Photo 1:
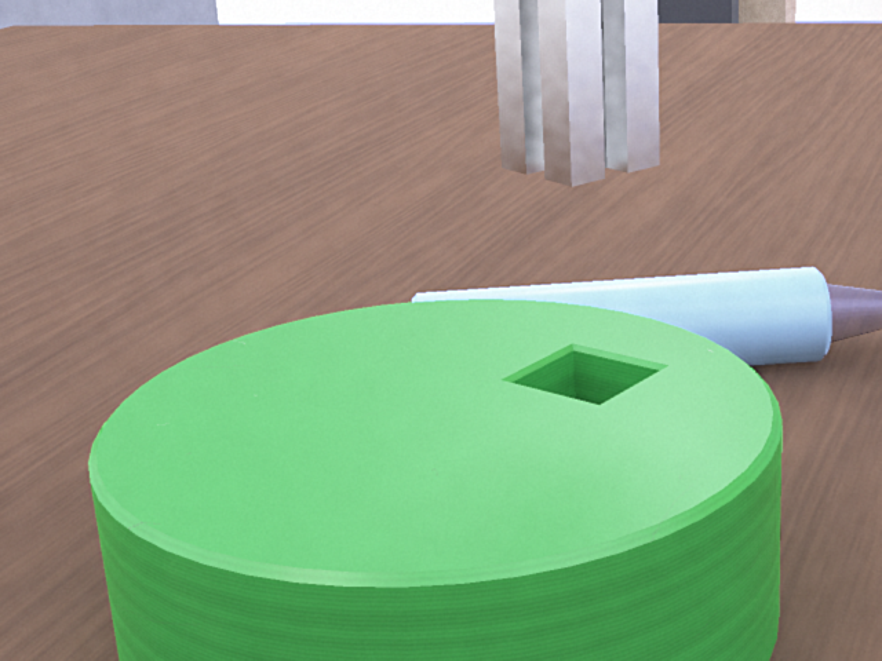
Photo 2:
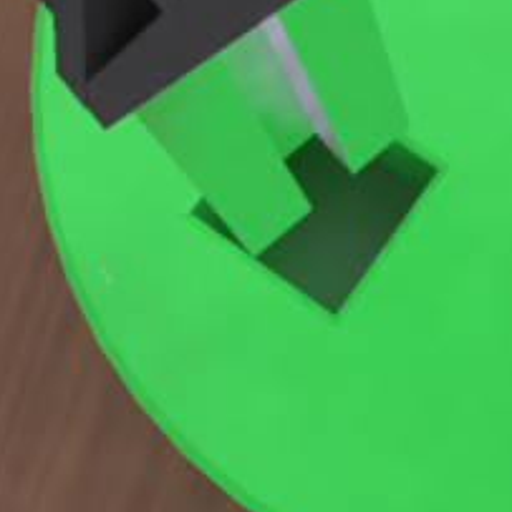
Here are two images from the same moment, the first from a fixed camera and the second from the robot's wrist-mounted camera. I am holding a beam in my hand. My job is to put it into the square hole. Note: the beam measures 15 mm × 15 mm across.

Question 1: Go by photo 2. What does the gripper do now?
Turn the beam 15 degrees anticlockwise, as seen from its rear end. Then slide it straight in.
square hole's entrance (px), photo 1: [585, 372]
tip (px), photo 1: [579, 166]
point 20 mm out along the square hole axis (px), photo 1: [580, 236]
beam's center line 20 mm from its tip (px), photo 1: [575, 15]
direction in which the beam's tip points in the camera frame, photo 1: [0.06, 0.94, 0.34]
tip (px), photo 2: [267, 116]
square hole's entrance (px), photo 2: [312, 189]
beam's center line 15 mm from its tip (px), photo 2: [239, 68]
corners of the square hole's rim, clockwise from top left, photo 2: [292, 68], [438, 167], [334, 315], [188, 211]
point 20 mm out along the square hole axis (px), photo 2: [285, 142]
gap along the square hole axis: 29.8 mm
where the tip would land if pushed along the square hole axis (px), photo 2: [310, 190]
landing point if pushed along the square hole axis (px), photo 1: [586, 372]
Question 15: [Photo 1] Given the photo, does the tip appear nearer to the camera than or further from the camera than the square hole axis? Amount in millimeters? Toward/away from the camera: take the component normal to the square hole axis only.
further, 0.1 mm
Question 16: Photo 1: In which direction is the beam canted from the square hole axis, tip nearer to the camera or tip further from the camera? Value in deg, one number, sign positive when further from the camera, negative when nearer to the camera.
0
